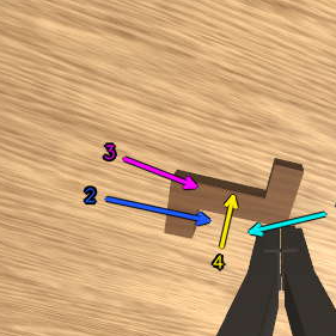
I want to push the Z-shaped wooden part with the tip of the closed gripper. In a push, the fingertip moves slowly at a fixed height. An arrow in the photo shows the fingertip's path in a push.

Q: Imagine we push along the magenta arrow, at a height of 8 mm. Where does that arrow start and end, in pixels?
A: From (125, 159) to (195, 186)

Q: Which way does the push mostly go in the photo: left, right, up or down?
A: right

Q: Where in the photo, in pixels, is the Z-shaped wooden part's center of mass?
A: (232, 199)

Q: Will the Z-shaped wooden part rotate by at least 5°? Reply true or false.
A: false
